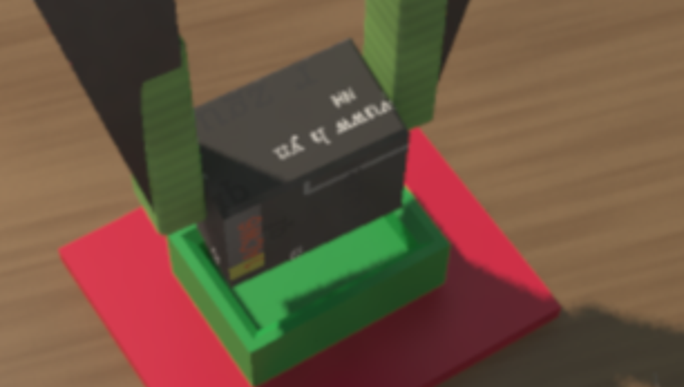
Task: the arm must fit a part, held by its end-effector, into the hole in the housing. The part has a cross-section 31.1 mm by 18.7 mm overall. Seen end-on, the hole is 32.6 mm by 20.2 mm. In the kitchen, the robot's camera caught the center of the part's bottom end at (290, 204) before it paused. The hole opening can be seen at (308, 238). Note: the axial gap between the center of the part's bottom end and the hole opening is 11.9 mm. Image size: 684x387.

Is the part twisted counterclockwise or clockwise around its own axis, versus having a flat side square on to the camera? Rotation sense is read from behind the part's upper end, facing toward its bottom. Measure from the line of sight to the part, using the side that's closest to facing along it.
counterclockwise
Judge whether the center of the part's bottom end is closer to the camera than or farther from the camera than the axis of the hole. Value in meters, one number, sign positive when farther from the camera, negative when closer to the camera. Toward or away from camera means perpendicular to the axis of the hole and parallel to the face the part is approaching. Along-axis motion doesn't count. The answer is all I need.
-0.0017
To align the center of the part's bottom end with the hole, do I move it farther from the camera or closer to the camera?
farther
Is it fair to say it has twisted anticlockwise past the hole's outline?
No
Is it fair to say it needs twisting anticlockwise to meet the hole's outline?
Yes
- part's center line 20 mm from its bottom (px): (289, 137)
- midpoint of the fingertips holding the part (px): (285, 154)
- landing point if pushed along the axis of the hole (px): (291, 246)
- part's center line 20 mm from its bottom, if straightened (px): (288, 125)
